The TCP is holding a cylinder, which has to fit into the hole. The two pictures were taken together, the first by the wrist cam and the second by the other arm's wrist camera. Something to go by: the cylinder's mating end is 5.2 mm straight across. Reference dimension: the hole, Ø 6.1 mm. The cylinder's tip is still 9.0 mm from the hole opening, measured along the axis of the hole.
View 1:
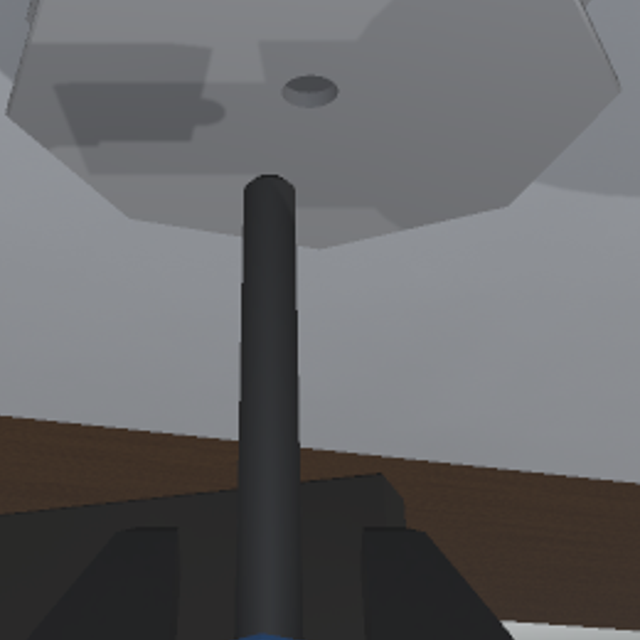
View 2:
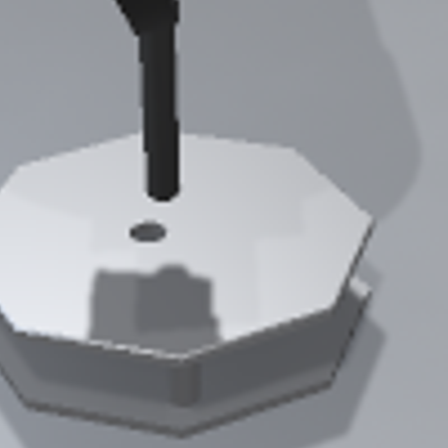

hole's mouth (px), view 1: (309, 91)
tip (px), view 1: (269, 183)
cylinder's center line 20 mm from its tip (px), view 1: (269, 391)
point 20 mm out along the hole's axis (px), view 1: (316, 276)
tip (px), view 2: (163, 195)
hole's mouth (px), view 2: (148, 232)
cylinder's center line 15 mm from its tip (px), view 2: (159, 105)
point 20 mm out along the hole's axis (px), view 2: (142, 116)
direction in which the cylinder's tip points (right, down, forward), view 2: [0.03, 0.69, 0.72]
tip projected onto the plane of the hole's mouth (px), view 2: (165, 246)
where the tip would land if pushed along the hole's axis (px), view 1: (269, 106)
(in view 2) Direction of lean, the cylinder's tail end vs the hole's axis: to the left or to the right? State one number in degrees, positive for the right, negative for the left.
0
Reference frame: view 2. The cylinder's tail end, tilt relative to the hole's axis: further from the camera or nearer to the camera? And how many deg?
0°
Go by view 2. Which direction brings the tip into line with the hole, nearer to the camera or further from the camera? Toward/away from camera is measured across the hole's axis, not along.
further
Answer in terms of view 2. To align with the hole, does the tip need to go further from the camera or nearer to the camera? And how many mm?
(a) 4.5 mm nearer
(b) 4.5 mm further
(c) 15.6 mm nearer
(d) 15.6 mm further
b
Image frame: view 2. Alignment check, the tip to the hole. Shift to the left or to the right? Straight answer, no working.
left
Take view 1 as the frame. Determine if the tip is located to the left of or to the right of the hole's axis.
left
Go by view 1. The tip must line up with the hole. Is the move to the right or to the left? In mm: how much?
4.4 mm right
